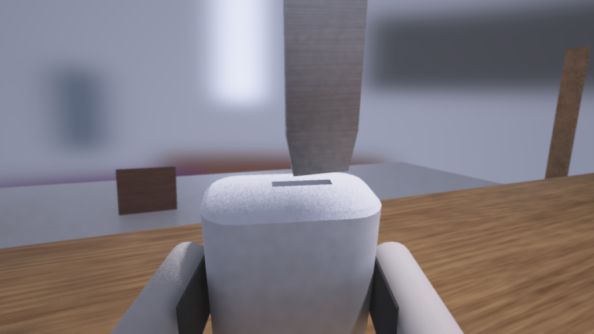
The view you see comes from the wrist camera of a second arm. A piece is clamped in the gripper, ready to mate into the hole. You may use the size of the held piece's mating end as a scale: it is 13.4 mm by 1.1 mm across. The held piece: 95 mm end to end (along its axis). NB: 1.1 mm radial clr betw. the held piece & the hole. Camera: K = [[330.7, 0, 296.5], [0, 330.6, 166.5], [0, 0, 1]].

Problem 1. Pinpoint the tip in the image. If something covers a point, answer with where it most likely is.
(321, 173)
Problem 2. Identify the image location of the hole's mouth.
(301, 182)
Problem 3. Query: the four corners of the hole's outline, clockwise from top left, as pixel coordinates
(271, 181), (329, 179), (332, 184), (272, 186)
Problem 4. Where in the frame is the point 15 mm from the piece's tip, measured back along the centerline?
(323, 93)
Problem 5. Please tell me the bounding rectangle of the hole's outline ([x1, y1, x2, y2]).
[271, 179, 332, 186]
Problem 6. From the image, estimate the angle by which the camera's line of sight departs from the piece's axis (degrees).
66
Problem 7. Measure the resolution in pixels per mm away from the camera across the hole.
1.5
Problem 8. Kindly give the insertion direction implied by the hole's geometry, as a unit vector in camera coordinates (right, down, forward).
[-0.01, 0.94, 0.35]
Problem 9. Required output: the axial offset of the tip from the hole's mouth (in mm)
10.9
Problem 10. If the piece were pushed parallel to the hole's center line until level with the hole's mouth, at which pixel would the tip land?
(318, 223)
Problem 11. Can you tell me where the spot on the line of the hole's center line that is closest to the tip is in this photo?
(302, 142)
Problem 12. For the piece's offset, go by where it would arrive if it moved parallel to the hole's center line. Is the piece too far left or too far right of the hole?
right
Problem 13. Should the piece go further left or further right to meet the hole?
left
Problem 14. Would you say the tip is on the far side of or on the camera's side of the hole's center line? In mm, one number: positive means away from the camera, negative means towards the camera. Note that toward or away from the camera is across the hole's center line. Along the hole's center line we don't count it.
-20.3
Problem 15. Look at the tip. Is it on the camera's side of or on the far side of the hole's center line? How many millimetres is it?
20.3 mm to the camera's side
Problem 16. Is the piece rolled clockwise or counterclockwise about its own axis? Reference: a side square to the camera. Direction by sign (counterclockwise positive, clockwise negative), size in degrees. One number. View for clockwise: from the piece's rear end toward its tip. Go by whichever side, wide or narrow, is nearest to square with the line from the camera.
18
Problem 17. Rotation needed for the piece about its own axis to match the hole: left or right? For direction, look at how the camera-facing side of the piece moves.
left
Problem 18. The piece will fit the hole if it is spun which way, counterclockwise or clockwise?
clockwise
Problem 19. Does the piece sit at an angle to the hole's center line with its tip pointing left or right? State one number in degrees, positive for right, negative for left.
1
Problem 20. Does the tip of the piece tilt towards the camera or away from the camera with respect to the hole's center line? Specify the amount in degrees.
2° away
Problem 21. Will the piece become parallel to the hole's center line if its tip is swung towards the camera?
yes
